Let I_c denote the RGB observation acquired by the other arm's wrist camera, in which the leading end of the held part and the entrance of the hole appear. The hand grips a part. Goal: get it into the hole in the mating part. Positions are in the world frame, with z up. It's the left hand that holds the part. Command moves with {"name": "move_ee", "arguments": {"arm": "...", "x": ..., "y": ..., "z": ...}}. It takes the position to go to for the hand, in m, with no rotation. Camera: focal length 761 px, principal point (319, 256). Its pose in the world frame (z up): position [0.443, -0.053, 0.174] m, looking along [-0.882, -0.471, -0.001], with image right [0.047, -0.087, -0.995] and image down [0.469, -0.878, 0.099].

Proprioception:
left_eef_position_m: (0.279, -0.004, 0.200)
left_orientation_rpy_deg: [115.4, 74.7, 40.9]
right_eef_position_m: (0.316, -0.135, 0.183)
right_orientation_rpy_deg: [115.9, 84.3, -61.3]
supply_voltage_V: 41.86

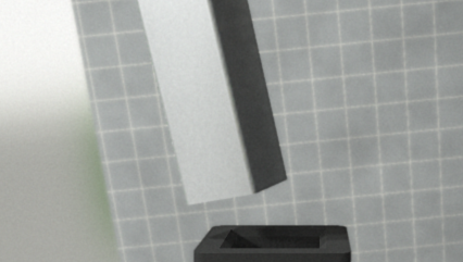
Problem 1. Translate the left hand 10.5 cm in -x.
{"name": "move_ee", "arguments": {"arm": "left", "x": 0.174, "y": -0.004, "z": 0.200}}

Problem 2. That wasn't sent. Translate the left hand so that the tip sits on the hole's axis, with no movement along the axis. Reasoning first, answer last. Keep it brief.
Now at (0.279, -0.004, 0.200)
Move by (0.003, 0.000, -0.007)
x: 0.279 + 0.003 = 0.282
y: -0.004 + 0.000 = -0.004
z: 0.200 - 0.007 = 0.193
Answer: {"name": "move_ee", "arguments": {"arm": "left", "x": 0.282, "y": -0.004, "z": 0.193}}
